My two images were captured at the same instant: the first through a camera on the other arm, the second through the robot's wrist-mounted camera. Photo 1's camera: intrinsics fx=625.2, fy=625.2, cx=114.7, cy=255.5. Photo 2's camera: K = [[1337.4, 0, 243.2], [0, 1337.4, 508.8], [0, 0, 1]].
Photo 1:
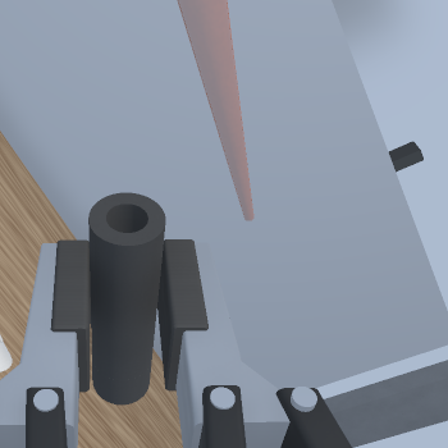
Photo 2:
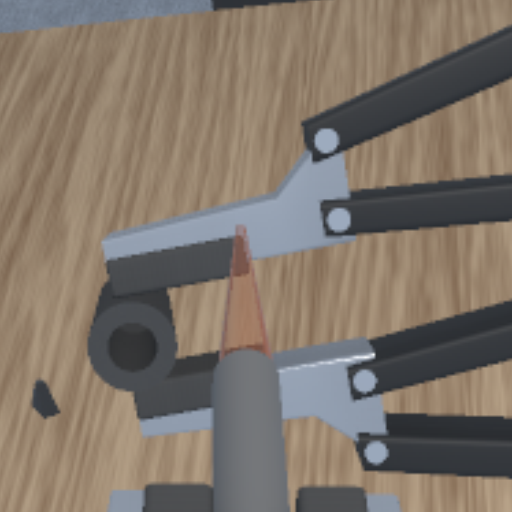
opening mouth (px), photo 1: [127, 218]
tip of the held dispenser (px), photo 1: [249, 218]
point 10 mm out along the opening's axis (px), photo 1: [128, 183]
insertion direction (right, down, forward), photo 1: [-0.01, 0.68, 0.73]
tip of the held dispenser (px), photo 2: [240, 228]
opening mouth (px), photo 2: [132, 347]
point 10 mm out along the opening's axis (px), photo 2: [132, 355]
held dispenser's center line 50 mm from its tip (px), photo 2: [245, 366]
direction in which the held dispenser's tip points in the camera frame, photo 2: [-0.02, -0.57, 0.82]
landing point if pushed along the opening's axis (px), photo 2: [232, 220]
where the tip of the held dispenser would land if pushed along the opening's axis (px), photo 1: [230, 298]
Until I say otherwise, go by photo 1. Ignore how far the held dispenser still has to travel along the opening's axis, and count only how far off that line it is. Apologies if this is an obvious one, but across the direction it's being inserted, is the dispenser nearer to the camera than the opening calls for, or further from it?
nearer
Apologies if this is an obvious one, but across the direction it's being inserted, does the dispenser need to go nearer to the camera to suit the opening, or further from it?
further
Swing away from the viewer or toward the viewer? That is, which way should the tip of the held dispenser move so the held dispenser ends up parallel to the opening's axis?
away
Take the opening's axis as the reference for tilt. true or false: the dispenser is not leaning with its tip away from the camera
true
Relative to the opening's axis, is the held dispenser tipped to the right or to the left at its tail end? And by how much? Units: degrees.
left, 19°
